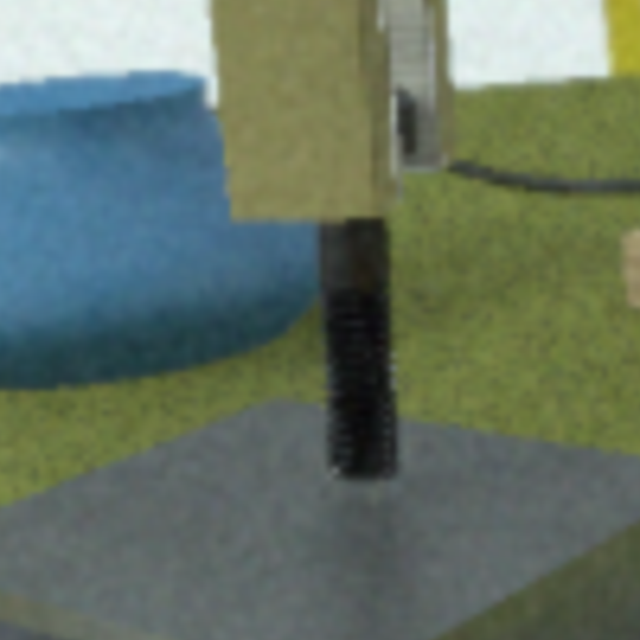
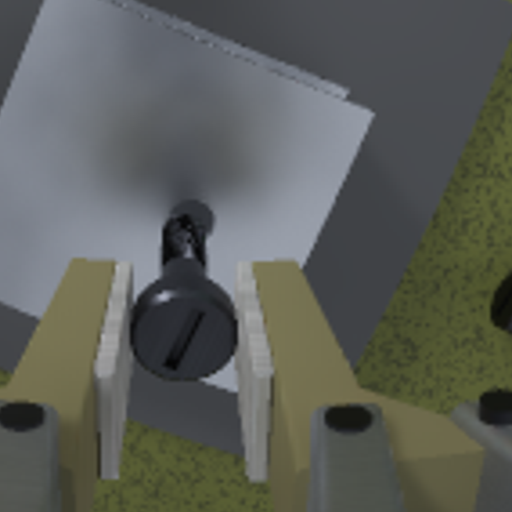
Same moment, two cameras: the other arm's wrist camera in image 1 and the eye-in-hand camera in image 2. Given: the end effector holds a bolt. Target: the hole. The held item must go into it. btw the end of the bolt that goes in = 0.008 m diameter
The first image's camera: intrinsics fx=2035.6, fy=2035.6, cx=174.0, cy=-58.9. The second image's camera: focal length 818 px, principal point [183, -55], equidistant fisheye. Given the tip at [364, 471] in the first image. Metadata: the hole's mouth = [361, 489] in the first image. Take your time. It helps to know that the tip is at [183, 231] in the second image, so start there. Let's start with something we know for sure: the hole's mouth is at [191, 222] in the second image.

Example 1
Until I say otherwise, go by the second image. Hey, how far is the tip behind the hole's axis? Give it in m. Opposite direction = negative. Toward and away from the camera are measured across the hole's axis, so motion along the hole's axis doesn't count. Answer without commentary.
0.0010
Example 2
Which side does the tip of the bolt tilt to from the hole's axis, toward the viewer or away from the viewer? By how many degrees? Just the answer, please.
2 degrees toward
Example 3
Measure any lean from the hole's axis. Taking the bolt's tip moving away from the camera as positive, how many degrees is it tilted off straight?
-2°
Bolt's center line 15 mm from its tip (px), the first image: [357, 332]
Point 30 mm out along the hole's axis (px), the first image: [336, 213]
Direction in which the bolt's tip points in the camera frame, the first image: [0.06, 1.00, 0.06]
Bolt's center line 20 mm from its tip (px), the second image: [183, 277]
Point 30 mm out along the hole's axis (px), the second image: [193, 286]
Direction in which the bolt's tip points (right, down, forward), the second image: [0.00, -0.04, 1.00]
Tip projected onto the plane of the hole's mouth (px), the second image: [183, 227]
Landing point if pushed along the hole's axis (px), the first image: [366, 494]
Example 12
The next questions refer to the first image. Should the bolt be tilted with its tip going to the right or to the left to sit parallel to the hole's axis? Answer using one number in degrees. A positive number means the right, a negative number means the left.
2
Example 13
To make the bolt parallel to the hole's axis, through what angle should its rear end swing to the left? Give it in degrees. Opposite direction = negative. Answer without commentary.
2
